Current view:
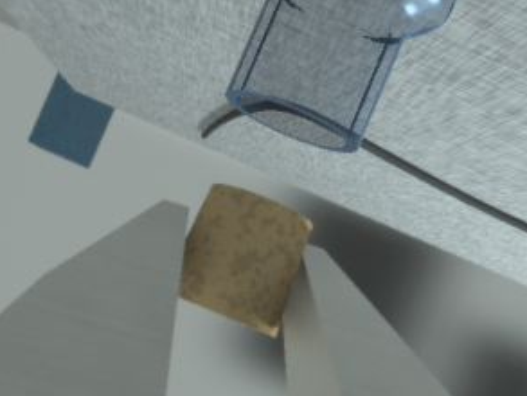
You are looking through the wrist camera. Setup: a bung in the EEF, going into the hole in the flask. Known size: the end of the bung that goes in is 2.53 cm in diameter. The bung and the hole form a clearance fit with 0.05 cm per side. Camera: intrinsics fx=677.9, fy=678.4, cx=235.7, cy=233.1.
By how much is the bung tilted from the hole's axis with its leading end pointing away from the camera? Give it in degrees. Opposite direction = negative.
5
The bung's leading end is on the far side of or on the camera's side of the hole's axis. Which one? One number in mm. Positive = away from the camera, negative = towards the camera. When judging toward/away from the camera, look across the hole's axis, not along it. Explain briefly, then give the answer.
Leading end at (261, 206), hole at (290, 122)
Gap along the axis ≈ 19.6 mm
Pushed straight in, it lands at (296, 125)
Its miss has a component of 0.1 px away from the camera
Scale that way ≈ 0.96 px/mm
Offset = 0.1 / 0.96 = 0.1 mm
Answer: 0.1
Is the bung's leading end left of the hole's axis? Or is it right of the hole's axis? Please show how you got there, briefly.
Leading end at (261, 206), hole at (290, 122)
Gap along the axis ≈ 19.6 mm
Pushed straight in, it lands at (296, 125)
Its miss has a component of 5.8 px right
Scale that way ≈ 4.52 px/mm
Offset = 5.8 / 4.52 = 1.3 mm
Answer: right
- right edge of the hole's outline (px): (345, 145)
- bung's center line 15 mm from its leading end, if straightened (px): (235, 269)
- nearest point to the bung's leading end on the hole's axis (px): (256, 204)
